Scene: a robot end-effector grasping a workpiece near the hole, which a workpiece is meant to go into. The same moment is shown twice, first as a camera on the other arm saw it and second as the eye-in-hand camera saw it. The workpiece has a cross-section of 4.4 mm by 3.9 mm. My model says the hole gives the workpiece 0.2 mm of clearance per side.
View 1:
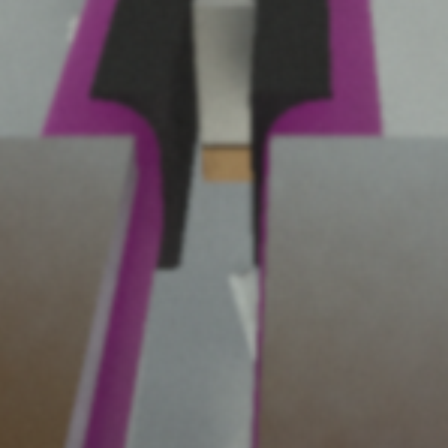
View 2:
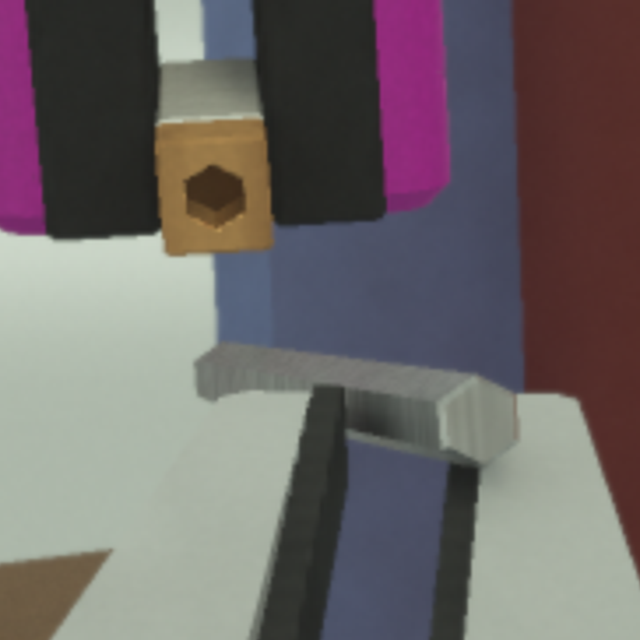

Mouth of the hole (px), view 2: [214, 197]
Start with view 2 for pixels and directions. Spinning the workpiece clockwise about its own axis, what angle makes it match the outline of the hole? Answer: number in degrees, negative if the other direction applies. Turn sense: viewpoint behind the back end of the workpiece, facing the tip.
-1
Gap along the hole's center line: 2.8 cm
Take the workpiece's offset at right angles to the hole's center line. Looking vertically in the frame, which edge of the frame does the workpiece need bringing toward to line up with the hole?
The top edge
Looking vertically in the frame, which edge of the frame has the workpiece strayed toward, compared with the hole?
The bottom edge
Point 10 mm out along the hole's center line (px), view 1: [235, 210]
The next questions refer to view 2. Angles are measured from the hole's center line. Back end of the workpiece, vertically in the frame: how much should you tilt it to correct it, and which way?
14°, down
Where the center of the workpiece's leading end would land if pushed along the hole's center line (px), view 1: [235, 135]
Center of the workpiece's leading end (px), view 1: [240, 267]
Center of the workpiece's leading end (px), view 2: [223, 375]
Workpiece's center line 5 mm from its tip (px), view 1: [248, 294]
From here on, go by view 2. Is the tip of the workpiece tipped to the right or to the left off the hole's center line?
Left
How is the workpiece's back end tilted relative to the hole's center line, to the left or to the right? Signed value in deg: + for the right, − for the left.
14
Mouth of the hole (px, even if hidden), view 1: [233, 160]
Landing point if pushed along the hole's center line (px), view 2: [218, 260]
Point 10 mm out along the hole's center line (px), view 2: [216, 231]
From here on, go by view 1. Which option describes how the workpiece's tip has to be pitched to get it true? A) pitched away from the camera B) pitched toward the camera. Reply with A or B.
B
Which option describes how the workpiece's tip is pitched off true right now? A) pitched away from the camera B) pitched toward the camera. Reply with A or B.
A
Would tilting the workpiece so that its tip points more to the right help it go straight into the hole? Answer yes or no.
yes
